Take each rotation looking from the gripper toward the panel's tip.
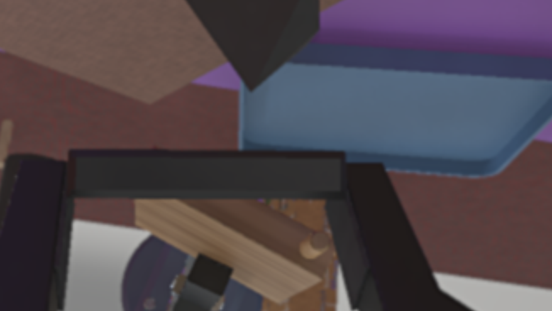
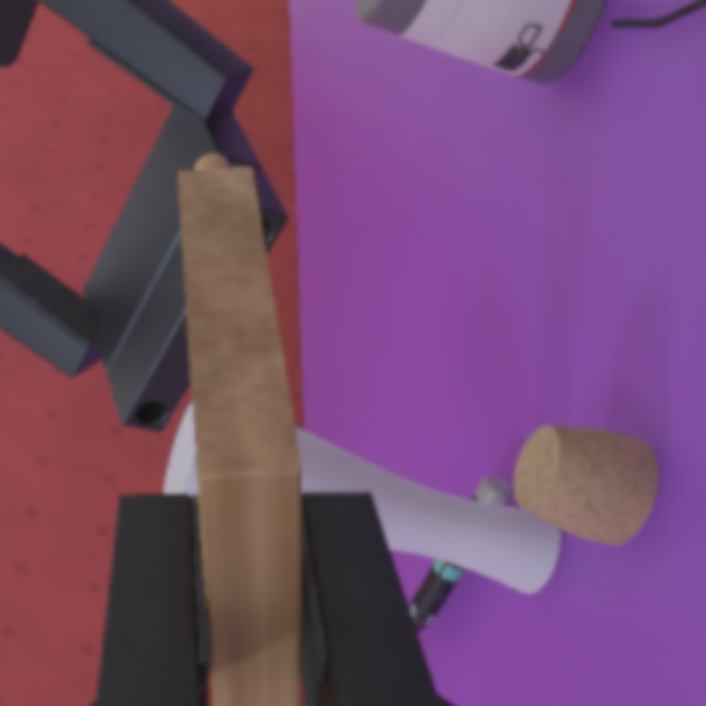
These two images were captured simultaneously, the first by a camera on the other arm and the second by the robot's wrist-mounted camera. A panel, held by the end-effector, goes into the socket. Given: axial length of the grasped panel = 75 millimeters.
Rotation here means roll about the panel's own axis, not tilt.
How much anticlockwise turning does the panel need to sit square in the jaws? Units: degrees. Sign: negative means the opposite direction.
-4

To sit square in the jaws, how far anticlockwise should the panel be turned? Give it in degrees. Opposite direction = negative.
-4
